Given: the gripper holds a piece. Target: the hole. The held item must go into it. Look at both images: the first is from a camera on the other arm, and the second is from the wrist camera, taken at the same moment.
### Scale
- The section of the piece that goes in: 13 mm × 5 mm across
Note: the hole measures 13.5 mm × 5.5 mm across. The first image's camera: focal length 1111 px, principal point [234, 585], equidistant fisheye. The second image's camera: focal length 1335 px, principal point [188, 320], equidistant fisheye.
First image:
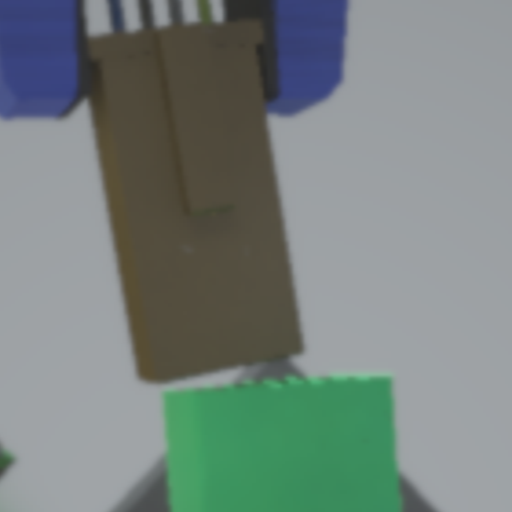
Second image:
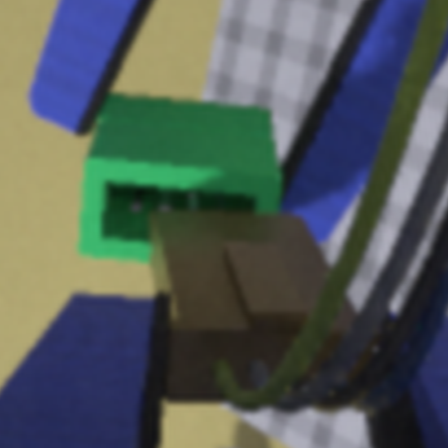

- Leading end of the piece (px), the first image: [221, 368]
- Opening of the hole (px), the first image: [276, 382]
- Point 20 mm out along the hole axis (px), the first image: [257, 142]
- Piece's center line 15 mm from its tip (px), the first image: [191, 187]
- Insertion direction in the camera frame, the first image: [0.08, 0.97, 0.22]
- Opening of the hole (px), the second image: [178, 217]
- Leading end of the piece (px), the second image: [225, 238]
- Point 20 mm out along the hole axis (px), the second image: [170, 309]
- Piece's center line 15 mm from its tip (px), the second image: [248, 300]
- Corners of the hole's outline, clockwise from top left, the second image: [104, 180], [257, 195], [250, 253], [99, 238]
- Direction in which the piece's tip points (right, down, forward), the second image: [-0.09, -0.37, 0.92]
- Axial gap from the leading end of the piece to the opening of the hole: 1.5 mm
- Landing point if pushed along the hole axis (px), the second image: [225, 232]
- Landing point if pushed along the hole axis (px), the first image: [223, 386]

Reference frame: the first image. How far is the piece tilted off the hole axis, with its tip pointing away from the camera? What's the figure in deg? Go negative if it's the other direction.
5

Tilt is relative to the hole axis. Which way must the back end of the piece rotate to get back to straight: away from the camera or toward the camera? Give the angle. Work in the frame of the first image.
Away from the camera, 5°

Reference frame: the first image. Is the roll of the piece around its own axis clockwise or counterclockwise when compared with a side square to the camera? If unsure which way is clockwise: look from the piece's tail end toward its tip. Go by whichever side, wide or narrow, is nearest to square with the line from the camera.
Counterclockwise

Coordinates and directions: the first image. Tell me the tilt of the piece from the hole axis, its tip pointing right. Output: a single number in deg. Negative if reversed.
5

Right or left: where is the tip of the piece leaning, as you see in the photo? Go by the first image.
right

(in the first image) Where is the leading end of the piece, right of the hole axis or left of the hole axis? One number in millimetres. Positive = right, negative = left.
-4.3

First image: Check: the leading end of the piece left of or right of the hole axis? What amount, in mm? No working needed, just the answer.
4.3 mm left

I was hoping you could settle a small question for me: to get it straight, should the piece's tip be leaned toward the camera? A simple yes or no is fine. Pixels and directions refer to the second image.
Yes
